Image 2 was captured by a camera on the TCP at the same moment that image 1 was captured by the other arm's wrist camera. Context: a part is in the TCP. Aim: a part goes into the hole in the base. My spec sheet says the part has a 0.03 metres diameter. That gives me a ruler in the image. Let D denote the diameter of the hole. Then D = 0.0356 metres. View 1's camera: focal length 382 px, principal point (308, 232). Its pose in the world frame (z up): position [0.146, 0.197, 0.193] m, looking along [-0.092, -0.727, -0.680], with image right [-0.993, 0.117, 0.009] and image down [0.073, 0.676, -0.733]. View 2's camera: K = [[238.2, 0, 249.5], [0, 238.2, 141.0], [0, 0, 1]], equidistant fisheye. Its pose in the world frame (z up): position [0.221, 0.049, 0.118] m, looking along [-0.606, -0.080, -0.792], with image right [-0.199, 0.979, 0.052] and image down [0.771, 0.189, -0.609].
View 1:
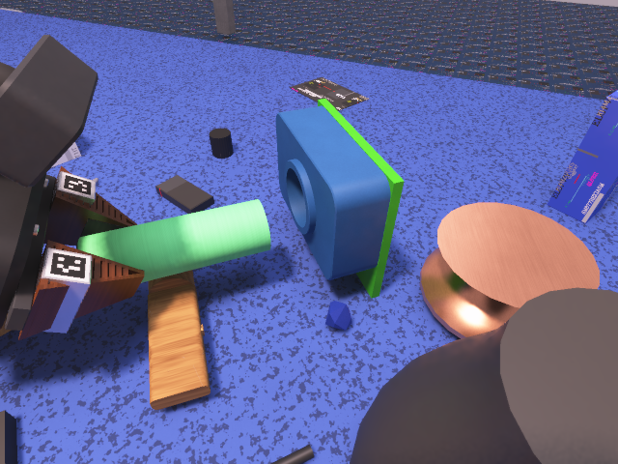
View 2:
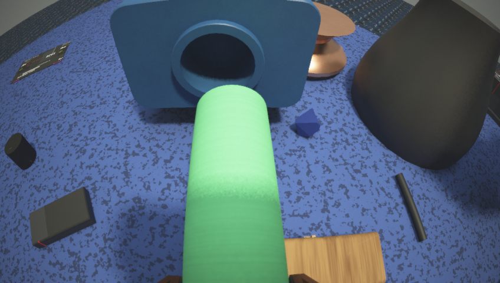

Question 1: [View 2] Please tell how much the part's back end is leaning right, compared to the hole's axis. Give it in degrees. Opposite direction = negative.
1
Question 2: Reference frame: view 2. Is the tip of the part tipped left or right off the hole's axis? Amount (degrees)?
left, 1°
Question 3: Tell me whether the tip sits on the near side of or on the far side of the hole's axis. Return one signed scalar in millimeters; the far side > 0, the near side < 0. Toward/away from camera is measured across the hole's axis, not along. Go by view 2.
8
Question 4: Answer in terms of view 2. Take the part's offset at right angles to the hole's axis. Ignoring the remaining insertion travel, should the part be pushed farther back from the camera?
No.
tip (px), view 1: (263, 224)
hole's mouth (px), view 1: (295, 198)
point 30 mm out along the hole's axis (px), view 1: (246, 209)
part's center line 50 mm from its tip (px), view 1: (173, 245)
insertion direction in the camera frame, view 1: [0.94, -0.23, 0.26]
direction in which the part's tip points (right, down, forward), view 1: [0.93, -0.23, 0.28]
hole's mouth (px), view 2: (217, 66)
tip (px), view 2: (231, 112)
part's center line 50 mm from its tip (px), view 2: (233, 229)
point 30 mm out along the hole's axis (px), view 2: (212, 111)
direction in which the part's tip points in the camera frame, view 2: [-0.06, -0.78, 0.62]
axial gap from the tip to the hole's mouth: 22 mm
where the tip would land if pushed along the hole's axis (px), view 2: (232, 80)
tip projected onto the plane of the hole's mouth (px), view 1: (299, 216)
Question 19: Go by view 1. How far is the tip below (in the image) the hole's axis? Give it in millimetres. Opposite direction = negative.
11
